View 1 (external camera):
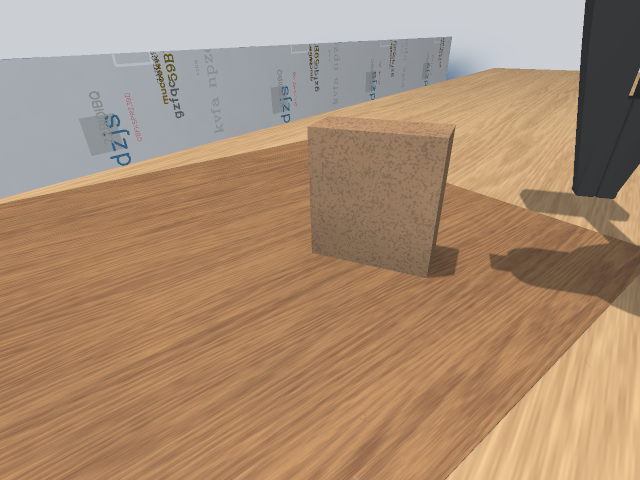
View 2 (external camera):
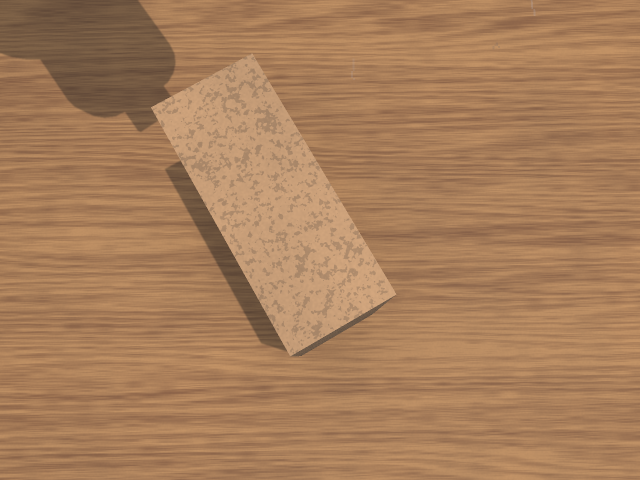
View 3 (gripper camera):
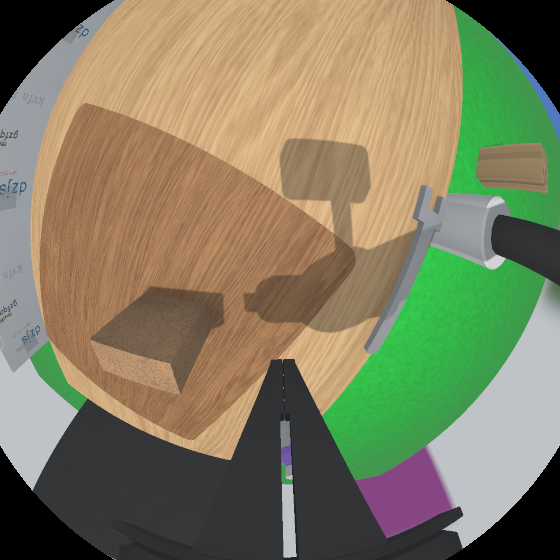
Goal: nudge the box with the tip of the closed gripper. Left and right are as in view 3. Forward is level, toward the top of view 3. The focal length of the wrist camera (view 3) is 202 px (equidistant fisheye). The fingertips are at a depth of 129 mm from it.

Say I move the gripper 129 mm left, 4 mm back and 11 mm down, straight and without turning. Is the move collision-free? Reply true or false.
false

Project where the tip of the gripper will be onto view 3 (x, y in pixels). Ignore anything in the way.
(134, 345)

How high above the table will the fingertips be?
45 mm
